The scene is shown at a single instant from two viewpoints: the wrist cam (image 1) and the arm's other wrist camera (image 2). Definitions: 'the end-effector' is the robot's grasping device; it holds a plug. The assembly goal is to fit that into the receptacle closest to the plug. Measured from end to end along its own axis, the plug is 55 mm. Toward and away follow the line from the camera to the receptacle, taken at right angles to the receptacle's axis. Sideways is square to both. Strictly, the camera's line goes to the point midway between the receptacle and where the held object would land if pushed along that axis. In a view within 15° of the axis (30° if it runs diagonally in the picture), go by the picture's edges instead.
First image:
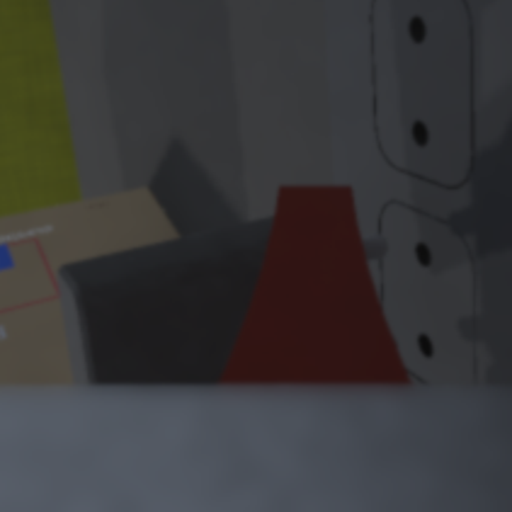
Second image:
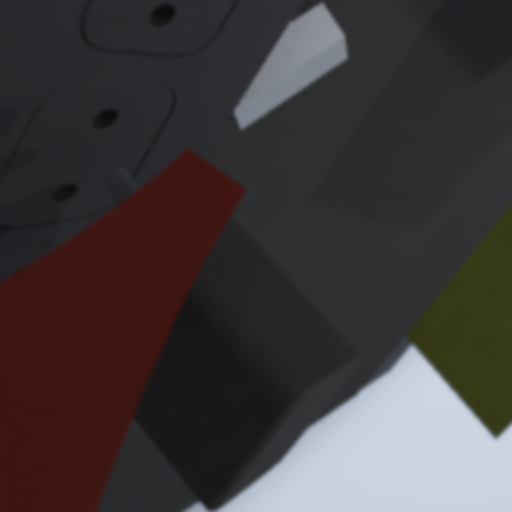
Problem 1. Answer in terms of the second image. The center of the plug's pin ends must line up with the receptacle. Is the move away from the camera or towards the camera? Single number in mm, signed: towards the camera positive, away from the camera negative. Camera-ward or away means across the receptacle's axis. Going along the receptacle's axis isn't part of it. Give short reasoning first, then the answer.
The second image: tip at (94, 210), receptacle at (85, 156)
The first image: tip at (387, 294), receptacle at (424, 300)
Let g be the gap along the axis, d the offset away from the second image's camera, and s the offset to the right in the second image
s ≈ -4.5 mm
In the second image it looks 9.0 mm out along the axis: 0.82 g + 0.57 d + 0.01 s = 9.0
In the first image it looks -3.1 mm across the axis (down is positive): -0.97 d + 0.24 s = -3.1
Solving: g = 9.6 mm, d = 2.1 mm
Answer: +2.1
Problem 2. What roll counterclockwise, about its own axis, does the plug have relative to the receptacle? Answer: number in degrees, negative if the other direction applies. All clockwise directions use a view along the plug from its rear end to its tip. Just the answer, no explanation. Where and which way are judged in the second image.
+6
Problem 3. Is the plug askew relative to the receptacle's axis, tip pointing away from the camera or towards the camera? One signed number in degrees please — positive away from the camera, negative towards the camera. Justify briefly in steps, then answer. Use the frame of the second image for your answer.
Tip at (94, 210)
50 mm back along its center line: (266, 413)
If it were straight, that would be at (256, 420)
The difference has a component of 2.0 px away from the camera
At about 1.26 px/mm, that's 2.0 / 1.26 = 1.6 mm
Its rear end leans asin(1.6 / 50) = 2° that way, so its tip points towards the camera
Answer: -2
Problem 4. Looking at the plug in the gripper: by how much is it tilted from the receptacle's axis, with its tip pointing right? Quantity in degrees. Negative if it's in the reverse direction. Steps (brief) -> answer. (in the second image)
Tip at (94, 210)
50 mm back along its center line: (266, 413)
If it were straight, that would be at (256, 420)
The difference has a component of 12.2 px right
At about 6.38 px/mm, that's 12.2 / 6.38 = 1.9 mm
Its rear end leans asin(1.9 / 50) = 2° that way, so its tip points left
Answer: -2
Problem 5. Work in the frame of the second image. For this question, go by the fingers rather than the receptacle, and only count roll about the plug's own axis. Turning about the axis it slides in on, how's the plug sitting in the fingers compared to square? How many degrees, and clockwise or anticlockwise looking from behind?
12 degrees anticlockwise
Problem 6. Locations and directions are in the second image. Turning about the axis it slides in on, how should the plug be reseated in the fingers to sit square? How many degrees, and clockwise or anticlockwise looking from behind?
12 degrees clockwise
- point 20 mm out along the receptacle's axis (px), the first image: (336, 330)
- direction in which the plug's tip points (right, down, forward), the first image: [0.88, -0.16, 0.44]
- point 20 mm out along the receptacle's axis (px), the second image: (144, 231)
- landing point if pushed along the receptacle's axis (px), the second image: (67, 175)
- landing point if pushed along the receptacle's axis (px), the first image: (429, 281)
